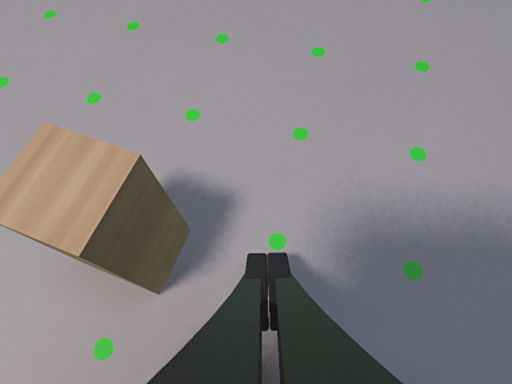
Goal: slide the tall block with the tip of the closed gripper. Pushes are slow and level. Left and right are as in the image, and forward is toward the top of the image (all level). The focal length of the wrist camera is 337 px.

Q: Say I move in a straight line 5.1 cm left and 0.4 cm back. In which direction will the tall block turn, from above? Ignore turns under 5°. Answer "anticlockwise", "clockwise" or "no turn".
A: clockwise

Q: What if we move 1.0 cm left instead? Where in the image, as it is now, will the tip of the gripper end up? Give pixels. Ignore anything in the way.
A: (241, 265)

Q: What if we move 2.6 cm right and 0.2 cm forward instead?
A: (334, 259)
